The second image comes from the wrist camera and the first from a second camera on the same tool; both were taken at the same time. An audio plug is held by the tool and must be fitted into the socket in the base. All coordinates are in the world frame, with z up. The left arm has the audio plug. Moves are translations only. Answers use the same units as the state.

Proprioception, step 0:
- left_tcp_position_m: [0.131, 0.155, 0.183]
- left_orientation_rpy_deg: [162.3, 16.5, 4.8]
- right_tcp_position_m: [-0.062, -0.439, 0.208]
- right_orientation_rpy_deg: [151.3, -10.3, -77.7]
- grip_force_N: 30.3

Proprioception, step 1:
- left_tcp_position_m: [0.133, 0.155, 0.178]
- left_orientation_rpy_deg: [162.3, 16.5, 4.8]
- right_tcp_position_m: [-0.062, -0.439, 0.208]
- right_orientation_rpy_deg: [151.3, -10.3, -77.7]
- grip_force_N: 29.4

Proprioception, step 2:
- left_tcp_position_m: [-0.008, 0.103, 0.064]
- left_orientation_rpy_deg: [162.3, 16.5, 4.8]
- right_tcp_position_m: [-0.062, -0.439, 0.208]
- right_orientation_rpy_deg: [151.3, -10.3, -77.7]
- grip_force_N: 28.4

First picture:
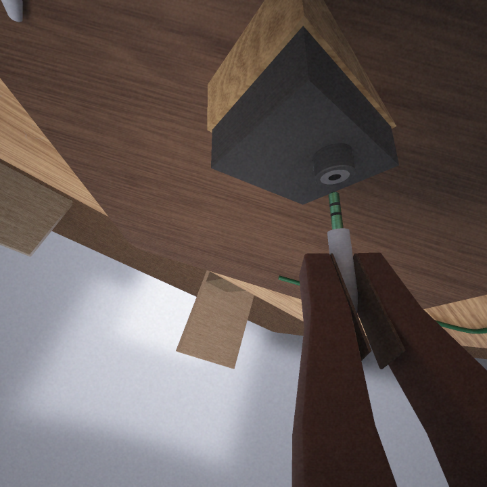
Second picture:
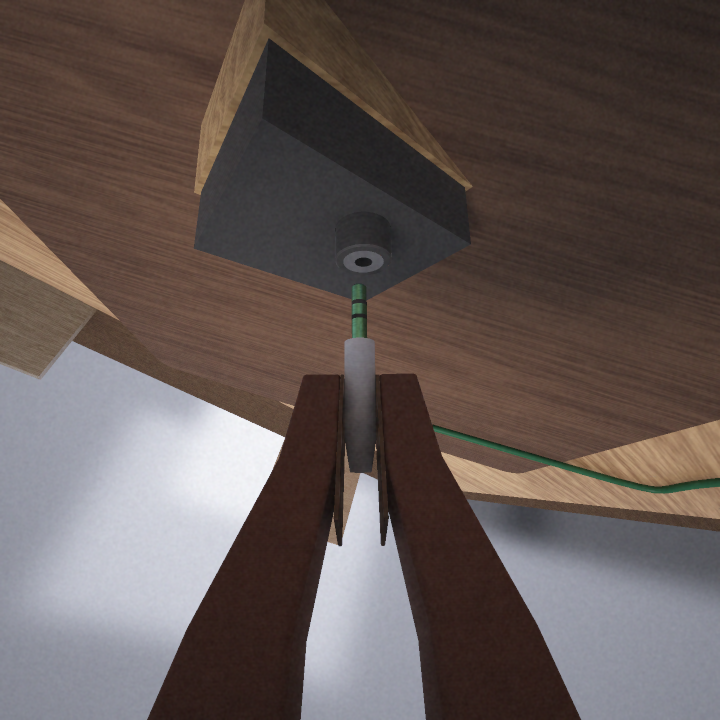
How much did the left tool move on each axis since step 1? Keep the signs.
[-0.141, -0.052, -0.114]
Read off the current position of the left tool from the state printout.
[-0.008, 0.103, 0.064]
